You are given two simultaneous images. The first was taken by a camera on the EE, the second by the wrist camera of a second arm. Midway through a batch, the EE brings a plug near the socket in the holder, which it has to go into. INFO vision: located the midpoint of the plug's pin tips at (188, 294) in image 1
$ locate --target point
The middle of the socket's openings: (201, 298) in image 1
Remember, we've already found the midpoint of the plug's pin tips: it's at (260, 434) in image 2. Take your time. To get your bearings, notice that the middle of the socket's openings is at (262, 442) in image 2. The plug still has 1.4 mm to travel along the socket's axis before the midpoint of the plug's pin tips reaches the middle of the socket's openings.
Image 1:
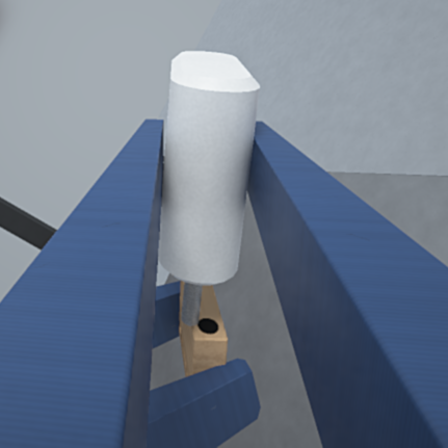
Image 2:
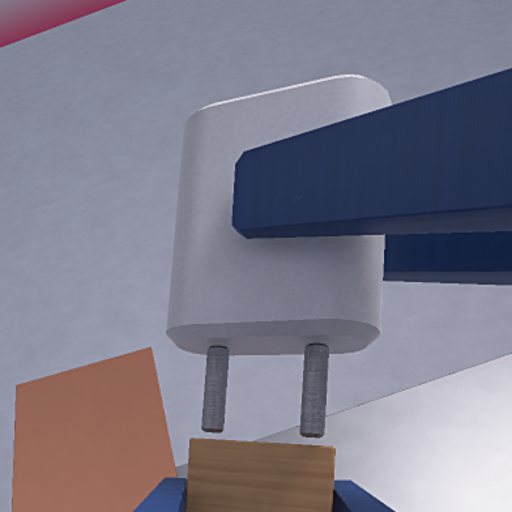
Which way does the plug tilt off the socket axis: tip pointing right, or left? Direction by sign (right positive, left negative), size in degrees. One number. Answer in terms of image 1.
-2.9
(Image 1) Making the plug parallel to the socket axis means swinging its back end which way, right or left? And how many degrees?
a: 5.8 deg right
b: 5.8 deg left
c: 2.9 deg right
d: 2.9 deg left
d
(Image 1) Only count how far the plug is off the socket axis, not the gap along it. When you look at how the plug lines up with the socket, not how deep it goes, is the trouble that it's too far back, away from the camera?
No
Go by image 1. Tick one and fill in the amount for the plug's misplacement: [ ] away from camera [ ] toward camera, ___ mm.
Toward camera, 1 mm
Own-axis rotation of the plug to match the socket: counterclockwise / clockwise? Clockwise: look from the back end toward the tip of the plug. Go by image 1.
counterclockwise
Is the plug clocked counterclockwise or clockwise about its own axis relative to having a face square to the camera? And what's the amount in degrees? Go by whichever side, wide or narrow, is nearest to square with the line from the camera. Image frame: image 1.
5.3 deg counterclockwise
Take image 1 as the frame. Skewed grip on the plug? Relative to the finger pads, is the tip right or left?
left
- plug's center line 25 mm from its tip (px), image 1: (197, 210)
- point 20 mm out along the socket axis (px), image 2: (267, 340)
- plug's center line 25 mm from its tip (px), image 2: (268, 304)
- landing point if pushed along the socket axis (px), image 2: (259, 441)
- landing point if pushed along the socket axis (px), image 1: (188, 298)
